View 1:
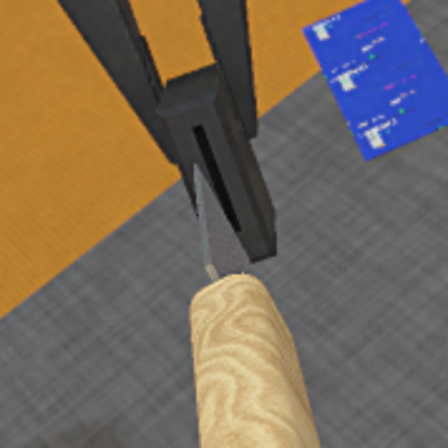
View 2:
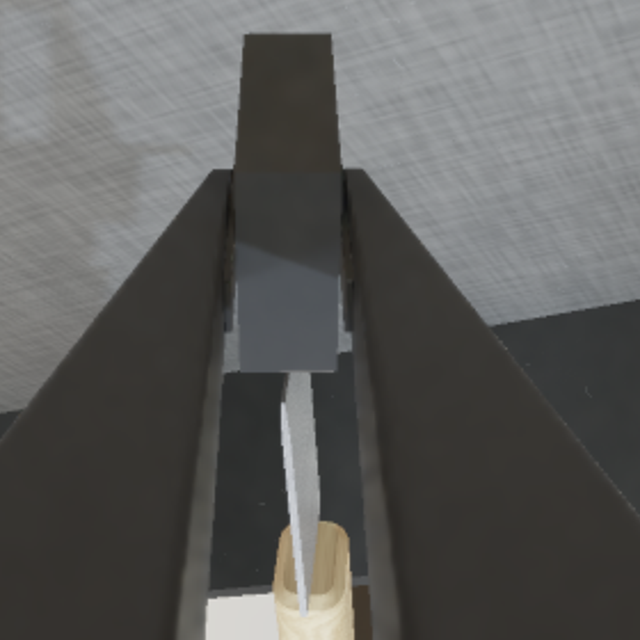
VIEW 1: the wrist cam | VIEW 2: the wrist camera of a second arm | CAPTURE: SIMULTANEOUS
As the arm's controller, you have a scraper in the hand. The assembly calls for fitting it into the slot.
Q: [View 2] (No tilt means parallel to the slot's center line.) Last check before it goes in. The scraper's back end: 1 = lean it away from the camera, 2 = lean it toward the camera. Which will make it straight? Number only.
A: 2
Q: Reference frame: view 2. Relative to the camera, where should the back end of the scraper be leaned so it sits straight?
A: Toward the camera
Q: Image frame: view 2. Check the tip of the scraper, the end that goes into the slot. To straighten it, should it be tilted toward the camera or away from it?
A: Away from it
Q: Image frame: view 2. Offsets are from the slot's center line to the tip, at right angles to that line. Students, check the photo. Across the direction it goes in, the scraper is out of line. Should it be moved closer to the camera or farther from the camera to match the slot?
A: Closer
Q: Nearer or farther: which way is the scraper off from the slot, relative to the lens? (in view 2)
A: Farther
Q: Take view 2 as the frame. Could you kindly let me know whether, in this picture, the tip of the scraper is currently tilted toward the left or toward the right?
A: The tip is tilted toward the left.
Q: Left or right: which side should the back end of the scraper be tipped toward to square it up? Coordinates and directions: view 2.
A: Left
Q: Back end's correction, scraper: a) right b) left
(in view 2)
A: b
